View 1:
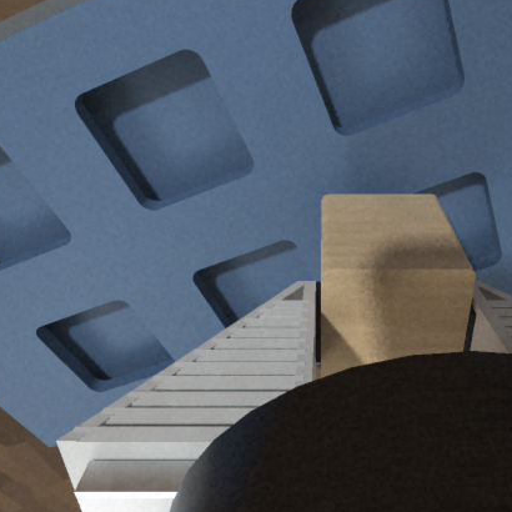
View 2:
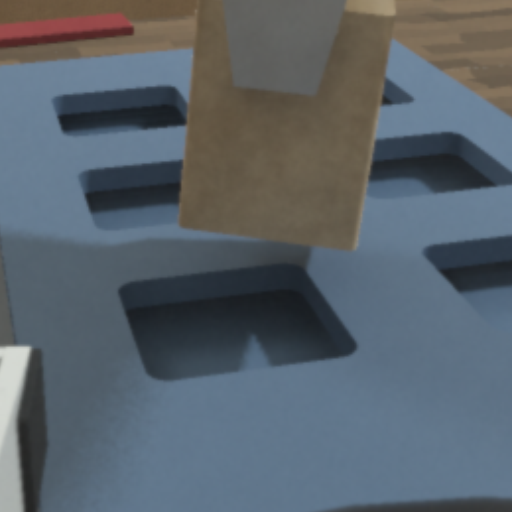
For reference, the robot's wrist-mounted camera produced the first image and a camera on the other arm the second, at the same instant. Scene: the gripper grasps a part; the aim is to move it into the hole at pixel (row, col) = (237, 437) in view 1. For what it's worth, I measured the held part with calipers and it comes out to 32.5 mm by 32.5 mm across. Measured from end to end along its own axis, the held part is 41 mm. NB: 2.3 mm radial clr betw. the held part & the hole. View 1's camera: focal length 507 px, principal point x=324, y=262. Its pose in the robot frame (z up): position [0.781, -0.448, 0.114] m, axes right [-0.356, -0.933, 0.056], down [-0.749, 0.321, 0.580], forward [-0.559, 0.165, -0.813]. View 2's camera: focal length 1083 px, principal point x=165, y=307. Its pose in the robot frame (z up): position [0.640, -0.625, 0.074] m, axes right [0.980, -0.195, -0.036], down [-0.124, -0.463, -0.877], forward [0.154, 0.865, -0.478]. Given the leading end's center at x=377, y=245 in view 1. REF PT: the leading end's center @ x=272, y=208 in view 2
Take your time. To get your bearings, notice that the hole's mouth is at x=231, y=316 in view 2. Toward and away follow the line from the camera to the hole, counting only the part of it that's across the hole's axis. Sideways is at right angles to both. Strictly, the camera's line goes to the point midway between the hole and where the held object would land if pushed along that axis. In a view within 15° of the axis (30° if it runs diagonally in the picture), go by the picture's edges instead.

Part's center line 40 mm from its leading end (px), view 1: x=392, y=328
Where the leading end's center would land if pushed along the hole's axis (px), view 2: x=272, y=264
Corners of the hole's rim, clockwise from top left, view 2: x=114, y=283, x=298, y=261, x=364, y=354, x=149, y=383
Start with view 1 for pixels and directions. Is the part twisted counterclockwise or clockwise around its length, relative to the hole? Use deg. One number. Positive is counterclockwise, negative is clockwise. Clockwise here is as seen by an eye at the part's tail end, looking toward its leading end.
-21
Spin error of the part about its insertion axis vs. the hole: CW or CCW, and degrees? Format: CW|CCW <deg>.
CW 21
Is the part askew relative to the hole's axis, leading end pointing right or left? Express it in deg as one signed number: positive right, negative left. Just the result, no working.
1
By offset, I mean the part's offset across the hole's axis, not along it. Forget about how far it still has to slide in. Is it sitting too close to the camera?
Yes
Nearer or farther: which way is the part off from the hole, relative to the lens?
Nearer
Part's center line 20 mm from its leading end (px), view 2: x=285, y=107
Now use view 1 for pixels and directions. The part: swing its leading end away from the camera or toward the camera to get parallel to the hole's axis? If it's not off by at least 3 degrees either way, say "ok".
Toward
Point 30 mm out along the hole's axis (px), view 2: x=230, y=160
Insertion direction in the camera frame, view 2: [0.04, 0.88, 0.48]
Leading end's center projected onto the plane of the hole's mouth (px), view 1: x=371, y=224
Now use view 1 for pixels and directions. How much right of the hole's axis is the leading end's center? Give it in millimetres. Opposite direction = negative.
-18
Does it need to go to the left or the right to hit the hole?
right
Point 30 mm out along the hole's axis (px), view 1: x=463, y=296
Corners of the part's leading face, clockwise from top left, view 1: x=321, y=194, x=438, y=194, x=426, y=292, x=322, y=292
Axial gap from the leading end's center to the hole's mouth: 12 mm
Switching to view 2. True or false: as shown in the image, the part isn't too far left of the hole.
True
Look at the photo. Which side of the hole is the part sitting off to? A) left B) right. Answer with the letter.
B
